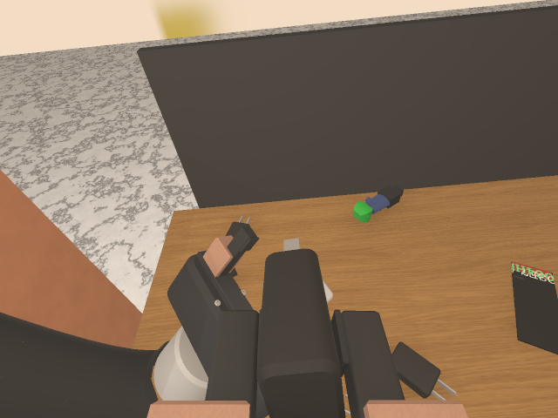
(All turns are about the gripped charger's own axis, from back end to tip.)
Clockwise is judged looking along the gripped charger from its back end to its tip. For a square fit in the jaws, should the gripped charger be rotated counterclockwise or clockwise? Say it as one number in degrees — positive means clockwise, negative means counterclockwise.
11
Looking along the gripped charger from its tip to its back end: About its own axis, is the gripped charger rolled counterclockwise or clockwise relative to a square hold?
clockwise
